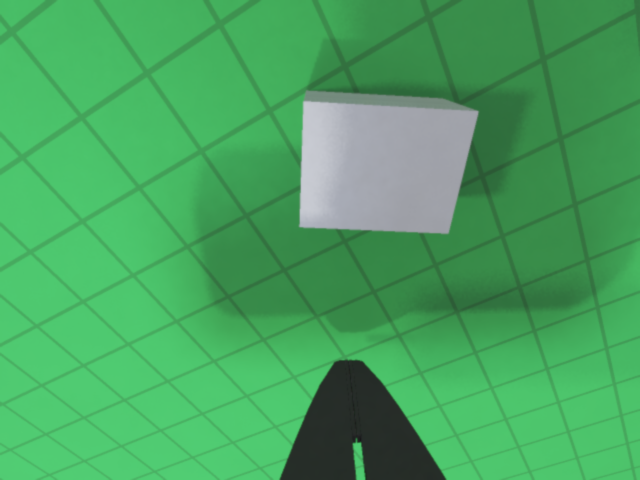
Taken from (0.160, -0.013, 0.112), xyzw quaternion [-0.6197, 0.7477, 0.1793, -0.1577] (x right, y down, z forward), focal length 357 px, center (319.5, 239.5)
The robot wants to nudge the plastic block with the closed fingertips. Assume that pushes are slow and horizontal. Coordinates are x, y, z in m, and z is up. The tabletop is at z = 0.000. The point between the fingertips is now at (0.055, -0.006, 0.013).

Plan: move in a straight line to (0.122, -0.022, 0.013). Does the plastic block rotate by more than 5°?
No.
